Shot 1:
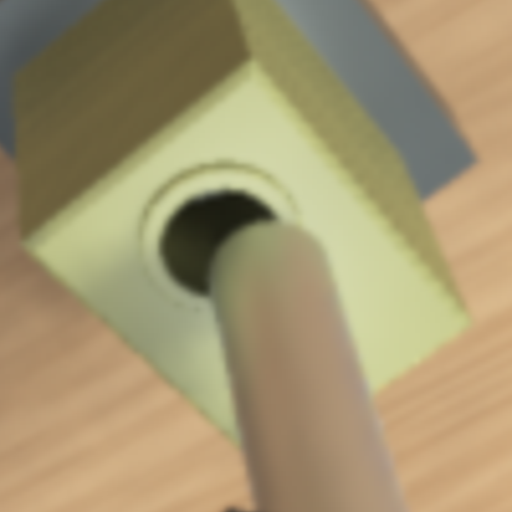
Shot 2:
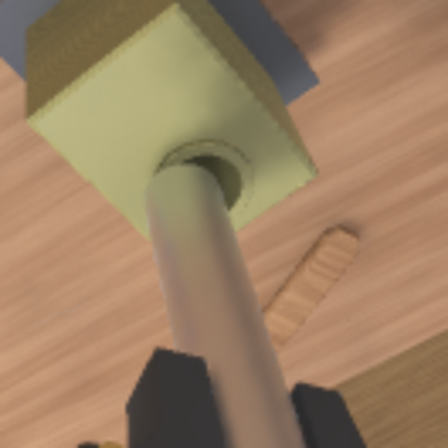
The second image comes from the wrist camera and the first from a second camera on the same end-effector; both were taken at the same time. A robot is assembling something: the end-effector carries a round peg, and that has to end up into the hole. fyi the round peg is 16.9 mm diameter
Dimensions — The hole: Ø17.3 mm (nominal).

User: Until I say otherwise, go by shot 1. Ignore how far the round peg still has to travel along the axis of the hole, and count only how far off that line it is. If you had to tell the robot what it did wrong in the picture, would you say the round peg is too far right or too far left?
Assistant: I'd say it's too far right.
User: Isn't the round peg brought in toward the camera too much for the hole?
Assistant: No
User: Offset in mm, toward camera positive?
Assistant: -2.9 mm
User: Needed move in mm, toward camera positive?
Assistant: 2.9 mm
